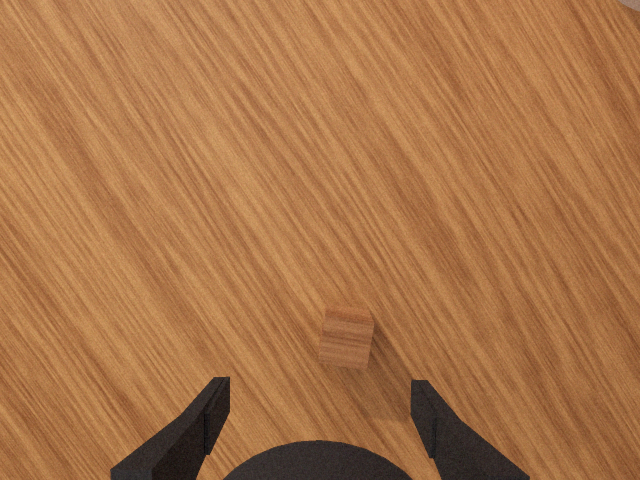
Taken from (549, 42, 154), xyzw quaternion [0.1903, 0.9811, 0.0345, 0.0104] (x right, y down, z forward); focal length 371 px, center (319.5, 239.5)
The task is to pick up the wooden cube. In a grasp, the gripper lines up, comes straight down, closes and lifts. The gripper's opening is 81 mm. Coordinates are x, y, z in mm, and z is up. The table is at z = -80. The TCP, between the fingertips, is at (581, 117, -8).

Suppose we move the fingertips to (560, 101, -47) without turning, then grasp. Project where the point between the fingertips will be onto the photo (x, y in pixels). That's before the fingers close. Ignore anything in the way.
(345, 321)

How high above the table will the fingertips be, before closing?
33 mm

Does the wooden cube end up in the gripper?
No.
